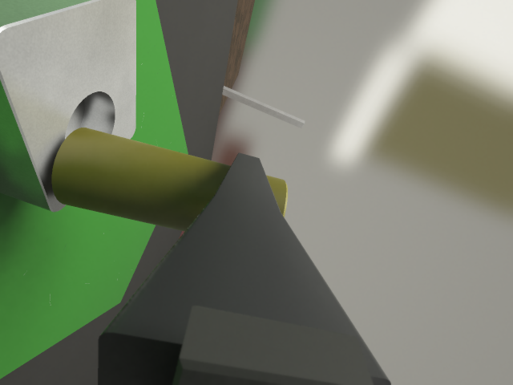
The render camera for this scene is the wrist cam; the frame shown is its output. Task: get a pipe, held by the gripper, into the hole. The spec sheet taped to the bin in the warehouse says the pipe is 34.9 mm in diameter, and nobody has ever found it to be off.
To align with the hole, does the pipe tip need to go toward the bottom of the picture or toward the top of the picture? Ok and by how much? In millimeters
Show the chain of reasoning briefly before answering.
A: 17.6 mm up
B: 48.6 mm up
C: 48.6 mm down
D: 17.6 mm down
Tip at (78,166), hole at (92,130)
Gap along the axis ≈ 2.5 mm
Pushed straight in, it lands at (72,164)
Its miss has a component of 39.3 px toward the bottom of the picture
Scale that way ≈ 2.23 px/mm
Offset = 39.3 / 2.23 = 17.6 mm
So: A
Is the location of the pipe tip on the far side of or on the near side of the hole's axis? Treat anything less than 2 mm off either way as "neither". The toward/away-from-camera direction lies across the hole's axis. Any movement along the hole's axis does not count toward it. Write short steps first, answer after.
Tip at (78,166), hole at (92,130)
Gap along the axis ≈ 2.5 mm
Pushed straight in, it lands at (72,164)
Its miss has a component of 4.3 px to the near side
Scale that way ≈ 1.26 px/mm
Offset = 4.3 / 1.26 = 3.4 mm
So: near side
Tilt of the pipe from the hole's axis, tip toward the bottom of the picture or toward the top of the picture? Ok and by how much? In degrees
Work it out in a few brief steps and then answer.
Tip at (78,166)
50 mm back along its center line: (190,193)
If it were straight, that would be at (185,207)
The difference has a component of 14.2 px toward the top of the picture
At about 2.17 px/mm, that's 14.2 / 2.17 = 6.5 mm
Its rear end leans asin(6.5 / 50) = 7° that way, so its tip points toward the bottom of the picture
So: 7° down
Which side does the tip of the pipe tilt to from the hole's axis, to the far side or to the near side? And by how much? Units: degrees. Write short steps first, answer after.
If it were straight, the pipe would be seen about 62° from end-on
It's seen about 64° from end-on
Its rear end leans 64 - 62 = 2° to the far side, so its tip points to the near side
So: 2° to the near side
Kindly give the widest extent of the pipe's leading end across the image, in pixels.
79
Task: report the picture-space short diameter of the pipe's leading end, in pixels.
42
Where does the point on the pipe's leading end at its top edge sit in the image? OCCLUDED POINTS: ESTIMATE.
(89,128)
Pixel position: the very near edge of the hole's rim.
(70,117)
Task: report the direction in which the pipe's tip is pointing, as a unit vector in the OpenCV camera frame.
[-0.96, -0.24, -0.13]
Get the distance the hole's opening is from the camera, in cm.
14.7 cm
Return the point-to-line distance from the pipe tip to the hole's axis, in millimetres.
18.0
